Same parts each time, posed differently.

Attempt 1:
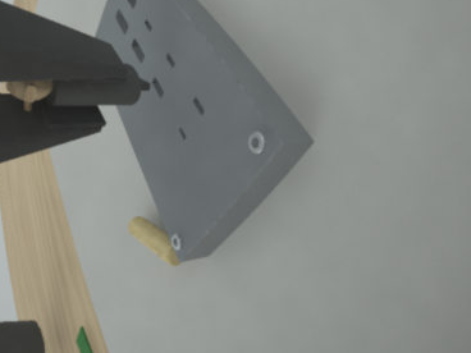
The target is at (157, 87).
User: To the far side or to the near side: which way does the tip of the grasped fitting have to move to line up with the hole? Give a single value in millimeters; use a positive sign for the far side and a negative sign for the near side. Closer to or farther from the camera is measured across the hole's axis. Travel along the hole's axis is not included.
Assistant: 3
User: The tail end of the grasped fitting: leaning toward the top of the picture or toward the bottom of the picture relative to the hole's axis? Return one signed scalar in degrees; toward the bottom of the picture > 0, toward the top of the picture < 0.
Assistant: 3
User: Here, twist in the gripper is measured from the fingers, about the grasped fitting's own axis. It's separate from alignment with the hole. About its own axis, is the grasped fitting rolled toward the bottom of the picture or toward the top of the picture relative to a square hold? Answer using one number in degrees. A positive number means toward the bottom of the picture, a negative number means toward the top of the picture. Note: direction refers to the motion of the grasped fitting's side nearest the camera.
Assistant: -27
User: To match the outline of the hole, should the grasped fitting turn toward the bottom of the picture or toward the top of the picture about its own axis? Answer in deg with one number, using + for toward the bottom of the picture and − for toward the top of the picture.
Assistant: 27
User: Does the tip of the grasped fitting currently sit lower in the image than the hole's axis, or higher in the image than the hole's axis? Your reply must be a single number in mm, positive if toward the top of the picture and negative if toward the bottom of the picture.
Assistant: 1
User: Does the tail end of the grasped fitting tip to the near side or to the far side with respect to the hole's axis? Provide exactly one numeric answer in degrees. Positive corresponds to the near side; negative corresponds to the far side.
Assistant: -2
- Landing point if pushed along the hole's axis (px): (161, 85)

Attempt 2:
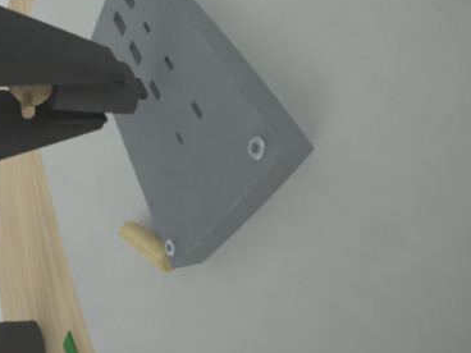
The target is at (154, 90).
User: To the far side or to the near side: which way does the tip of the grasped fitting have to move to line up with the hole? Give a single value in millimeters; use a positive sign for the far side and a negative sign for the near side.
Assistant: 0
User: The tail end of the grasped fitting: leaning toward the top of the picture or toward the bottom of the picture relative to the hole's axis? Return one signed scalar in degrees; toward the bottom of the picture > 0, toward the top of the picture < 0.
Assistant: 0
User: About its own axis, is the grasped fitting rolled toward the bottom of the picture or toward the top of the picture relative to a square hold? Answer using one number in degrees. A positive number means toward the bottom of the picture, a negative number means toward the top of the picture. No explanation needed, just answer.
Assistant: 0
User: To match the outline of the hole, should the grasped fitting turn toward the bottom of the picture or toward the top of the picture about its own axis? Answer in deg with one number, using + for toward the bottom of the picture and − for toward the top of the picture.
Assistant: 0
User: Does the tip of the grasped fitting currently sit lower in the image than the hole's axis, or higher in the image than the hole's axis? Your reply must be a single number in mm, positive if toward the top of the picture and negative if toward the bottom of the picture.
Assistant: 0
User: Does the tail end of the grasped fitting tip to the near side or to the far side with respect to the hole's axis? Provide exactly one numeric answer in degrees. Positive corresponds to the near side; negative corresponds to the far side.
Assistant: 0
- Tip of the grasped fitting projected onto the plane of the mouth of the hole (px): (154, 90)

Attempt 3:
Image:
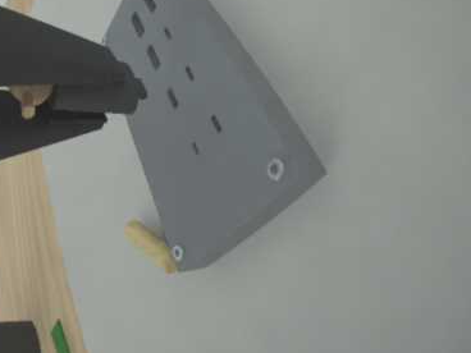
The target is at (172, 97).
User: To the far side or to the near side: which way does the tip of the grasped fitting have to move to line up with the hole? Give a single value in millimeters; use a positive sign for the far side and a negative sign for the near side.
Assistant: -2
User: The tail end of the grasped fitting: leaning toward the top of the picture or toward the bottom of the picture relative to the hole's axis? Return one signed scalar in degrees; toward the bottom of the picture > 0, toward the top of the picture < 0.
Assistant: 3
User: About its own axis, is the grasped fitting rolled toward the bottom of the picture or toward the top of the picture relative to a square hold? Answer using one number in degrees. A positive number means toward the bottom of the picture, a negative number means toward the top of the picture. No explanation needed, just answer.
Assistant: 0
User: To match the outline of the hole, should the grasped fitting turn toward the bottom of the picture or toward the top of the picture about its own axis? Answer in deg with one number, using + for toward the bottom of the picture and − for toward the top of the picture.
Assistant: 4
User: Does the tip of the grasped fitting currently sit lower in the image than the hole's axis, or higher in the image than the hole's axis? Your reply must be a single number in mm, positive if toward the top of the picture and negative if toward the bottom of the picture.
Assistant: 1
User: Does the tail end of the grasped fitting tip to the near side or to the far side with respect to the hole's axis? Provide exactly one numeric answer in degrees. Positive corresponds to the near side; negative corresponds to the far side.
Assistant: -2
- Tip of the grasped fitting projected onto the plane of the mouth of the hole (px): (170, 93)

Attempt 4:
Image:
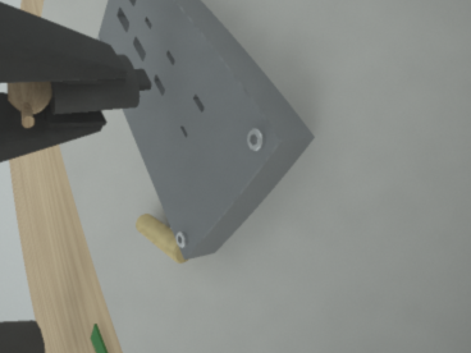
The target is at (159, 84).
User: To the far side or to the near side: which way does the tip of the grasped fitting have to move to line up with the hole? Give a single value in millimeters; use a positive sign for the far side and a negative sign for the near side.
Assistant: 4
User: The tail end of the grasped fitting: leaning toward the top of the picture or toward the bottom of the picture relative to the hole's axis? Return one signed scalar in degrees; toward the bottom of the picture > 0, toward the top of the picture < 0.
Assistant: 5
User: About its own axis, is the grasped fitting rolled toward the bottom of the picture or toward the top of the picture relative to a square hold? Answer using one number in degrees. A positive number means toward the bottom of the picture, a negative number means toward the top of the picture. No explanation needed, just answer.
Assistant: 0
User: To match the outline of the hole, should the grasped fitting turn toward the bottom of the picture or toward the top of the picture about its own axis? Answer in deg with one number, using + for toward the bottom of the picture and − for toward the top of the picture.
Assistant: 0
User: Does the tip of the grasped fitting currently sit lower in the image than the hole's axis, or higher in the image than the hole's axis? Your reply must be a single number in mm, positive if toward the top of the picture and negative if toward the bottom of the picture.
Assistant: 2
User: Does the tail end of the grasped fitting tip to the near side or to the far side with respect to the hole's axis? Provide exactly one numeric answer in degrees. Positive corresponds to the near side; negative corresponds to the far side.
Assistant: -4
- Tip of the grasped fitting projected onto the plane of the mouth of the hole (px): (164, 79)

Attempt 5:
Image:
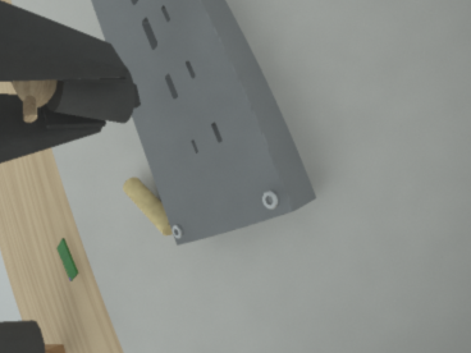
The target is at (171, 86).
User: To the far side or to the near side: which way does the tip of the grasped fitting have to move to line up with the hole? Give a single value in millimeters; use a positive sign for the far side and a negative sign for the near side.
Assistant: -8
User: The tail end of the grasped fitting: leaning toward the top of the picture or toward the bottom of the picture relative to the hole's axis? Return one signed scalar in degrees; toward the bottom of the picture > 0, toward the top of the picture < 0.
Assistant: -15
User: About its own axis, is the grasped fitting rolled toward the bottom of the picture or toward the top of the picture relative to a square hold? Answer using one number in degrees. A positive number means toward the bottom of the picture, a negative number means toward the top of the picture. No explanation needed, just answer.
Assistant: 19
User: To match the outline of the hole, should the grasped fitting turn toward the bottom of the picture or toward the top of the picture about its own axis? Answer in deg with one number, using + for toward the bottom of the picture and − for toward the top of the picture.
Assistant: 2
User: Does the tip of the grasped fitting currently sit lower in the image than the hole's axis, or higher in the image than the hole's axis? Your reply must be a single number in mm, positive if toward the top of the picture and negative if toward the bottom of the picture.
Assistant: -2
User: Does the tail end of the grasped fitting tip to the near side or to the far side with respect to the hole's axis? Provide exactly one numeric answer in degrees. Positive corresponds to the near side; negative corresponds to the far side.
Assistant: 6
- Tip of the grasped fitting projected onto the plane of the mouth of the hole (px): (158, 93)

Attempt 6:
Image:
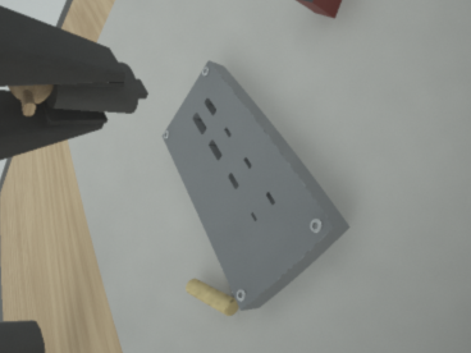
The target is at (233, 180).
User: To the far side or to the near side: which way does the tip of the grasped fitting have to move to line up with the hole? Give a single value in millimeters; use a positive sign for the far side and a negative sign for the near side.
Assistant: 17
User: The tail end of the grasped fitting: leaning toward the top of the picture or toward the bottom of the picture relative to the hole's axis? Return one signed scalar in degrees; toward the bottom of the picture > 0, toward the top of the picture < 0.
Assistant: 10
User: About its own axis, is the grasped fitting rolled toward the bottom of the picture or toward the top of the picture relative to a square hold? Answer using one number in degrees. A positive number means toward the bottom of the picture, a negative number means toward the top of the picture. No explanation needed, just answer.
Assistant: -4
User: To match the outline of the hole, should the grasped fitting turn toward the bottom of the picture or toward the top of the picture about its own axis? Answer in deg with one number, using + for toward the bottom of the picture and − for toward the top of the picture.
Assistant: -3
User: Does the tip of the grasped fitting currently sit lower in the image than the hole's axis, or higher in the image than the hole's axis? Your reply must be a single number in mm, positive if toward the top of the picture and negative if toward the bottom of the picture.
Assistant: 28
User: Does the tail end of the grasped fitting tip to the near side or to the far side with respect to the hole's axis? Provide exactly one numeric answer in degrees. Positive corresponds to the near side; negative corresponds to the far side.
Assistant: 2
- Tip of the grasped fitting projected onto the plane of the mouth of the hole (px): (272, 128)

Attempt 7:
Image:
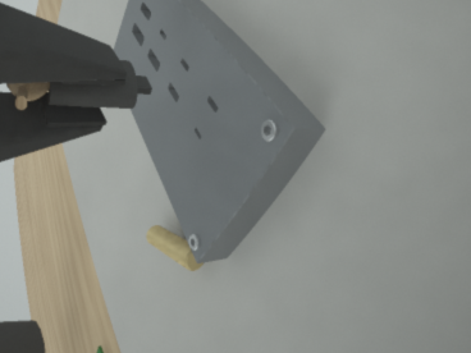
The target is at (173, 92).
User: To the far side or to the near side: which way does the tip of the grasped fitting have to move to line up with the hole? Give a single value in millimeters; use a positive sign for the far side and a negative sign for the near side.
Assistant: 6
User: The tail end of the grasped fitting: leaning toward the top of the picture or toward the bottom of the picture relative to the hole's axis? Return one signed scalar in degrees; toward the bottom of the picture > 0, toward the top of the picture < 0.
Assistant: 1
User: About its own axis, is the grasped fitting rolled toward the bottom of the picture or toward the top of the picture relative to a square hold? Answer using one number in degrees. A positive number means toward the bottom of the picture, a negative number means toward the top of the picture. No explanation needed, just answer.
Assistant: -10
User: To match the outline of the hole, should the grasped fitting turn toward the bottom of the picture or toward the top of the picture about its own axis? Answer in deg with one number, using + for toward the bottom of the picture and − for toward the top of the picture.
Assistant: 6
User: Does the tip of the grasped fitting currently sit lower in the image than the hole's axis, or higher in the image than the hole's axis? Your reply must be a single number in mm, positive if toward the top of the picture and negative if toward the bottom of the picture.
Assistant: 2
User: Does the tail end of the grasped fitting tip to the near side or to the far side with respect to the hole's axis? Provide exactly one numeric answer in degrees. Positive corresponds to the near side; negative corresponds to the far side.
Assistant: -7
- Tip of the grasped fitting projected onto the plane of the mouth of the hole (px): (181, 88)

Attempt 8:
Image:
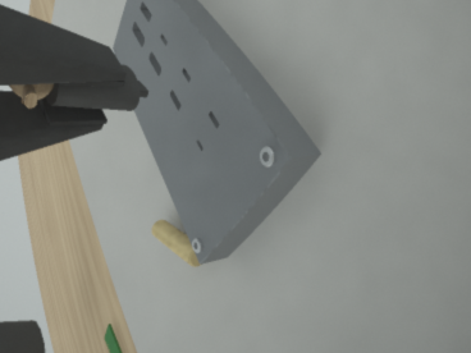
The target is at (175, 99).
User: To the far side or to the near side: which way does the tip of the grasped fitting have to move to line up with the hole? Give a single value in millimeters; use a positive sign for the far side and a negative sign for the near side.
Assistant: 5
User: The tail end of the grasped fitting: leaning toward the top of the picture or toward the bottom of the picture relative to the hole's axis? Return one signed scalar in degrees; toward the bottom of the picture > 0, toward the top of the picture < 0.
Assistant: -4
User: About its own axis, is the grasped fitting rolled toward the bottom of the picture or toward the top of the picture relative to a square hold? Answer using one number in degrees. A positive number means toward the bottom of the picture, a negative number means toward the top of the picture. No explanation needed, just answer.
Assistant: -14
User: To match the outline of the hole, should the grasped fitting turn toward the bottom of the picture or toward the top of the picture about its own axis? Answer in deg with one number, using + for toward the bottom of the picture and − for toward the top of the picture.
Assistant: 14
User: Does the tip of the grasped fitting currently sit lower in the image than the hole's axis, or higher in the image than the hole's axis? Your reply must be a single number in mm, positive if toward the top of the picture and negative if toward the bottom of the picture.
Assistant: 4
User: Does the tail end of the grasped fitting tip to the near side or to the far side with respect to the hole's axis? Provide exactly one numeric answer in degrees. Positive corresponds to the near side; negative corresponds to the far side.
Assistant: 4
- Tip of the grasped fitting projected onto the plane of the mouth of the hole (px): (182, 89)
